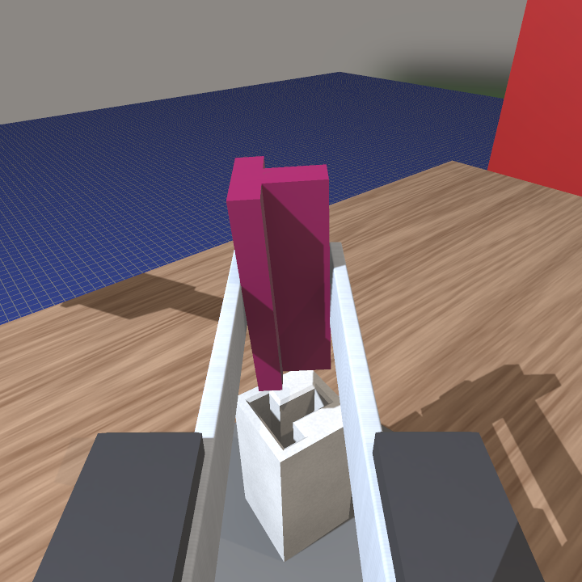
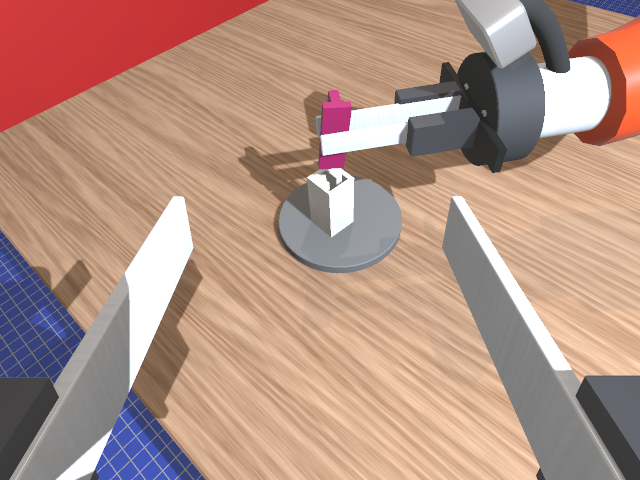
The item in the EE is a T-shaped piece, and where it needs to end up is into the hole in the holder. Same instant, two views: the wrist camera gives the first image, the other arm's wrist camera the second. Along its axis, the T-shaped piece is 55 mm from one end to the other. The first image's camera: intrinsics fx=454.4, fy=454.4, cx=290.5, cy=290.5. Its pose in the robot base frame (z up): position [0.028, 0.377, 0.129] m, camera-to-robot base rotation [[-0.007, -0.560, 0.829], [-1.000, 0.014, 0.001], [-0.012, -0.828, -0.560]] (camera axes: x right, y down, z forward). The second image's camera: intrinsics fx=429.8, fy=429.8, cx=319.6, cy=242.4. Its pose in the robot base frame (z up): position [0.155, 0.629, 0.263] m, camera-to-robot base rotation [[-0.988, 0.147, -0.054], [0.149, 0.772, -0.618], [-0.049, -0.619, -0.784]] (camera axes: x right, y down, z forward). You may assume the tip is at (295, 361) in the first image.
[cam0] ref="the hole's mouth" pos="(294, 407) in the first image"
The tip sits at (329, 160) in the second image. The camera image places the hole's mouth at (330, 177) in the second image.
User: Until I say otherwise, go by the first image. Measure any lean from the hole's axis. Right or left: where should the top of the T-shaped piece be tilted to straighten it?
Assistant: right
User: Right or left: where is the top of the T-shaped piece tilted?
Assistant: left
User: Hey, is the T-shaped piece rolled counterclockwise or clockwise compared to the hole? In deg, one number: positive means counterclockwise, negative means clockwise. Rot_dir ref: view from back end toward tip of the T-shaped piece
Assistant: -33
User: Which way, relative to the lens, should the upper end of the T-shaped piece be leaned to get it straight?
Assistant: Away from the lens
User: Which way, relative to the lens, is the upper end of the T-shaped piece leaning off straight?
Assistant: Toward the lens
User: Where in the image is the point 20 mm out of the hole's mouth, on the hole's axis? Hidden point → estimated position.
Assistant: (294, 356)
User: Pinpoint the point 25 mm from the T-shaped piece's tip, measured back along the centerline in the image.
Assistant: (289, 291)
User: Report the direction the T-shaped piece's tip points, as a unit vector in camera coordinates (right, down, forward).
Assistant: [0.06, 0.77, 0.64]
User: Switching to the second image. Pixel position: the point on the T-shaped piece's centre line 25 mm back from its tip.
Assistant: (332, 134)
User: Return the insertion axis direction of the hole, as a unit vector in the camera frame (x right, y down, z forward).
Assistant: [0.05, 0.62, 0.78]
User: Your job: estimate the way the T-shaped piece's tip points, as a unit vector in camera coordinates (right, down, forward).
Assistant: [-0.05, 0.59, 0.81]
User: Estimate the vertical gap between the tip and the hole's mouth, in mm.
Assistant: 18.3
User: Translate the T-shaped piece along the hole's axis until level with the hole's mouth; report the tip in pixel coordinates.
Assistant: (330, 177)
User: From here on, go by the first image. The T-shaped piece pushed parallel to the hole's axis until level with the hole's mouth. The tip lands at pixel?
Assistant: (295, 407)
